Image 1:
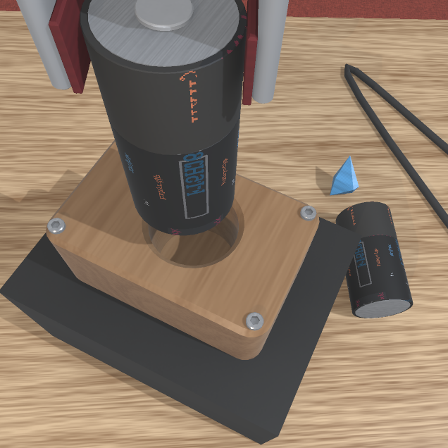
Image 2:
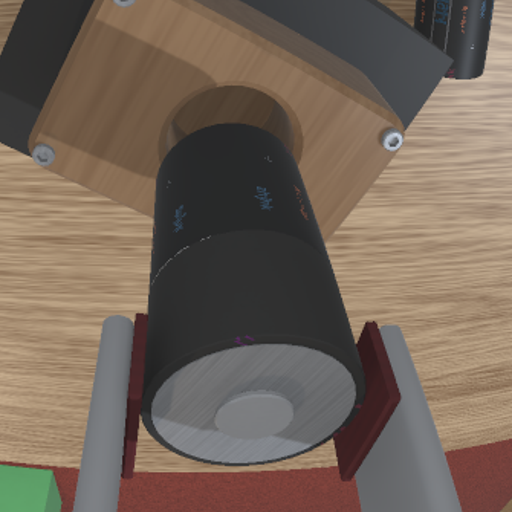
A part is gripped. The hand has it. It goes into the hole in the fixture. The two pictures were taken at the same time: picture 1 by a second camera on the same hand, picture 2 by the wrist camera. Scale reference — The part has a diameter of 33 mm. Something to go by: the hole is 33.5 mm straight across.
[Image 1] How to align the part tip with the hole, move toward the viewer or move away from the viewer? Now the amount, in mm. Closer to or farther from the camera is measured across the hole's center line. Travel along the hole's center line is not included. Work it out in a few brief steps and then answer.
Image 1: tip at (184, 192), hole at (193, 222)
Image 2: tip at (228, 187), hole at (231, 149)
Let g be the gap along the axis, d the offset away from image 1's camera, and s the offset to the right in image 1
s ≈ -2.2 mm
In image 1 it looks 9.9 mm out along the axis: 0.52 g + 0.85 d + 0.01 s = 9.9
In image 2 it looks 8.4 mm out along the axis: 0.48 g - 0.87 d + 0.1 s = 8.4
Solving: g = 18.5 mm, d = 0.3 mm
Answer: 0.3 mm toward
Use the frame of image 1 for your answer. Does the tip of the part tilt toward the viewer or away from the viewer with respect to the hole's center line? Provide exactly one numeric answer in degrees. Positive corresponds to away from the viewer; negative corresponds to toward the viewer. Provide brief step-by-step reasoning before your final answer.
Tip at (184, 192)
50 mm back along its center line: (169, 60)
If it were straight, that would be at (169, 60)
The difference has a component of 0.0 px toward the viewer
At about 3.18 px/mm, that's 0.0 / 3.18 = 0.0 mm
Its rear end leans asin(0.0 / 50) = 0° that way
Answer: 0
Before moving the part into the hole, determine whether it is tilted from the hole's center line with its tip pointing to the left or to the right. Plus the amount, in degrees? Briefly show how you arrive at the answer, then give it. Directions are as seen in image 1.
Tip at (184, 192)
50 mm back along its center line: (169, 60)
If it were straight, that would be at (169, 60)
The difference has a component of 0.1 px to the right
At about 4.55 px/mm, that's 0.1 / 4.55 = 0.0 mm
Its rear end leans asin(0.0 / 50) = 0° that way
Answer: 0°
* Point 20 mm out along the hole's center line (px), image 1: (190, 190)
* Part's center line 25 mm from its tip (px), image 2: (237, 257)
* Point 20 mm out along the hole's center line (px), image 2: (238, 191)
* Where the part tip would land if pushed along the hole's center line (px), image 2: (222, 148)
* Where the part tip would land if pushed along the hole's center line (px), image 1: (187, 221)
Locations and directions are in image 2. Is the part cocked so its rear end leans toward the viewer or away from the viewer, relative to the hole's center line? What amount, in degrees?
0°
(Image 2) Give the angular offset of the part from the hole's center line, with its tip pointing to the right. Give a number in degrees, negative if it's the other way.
0
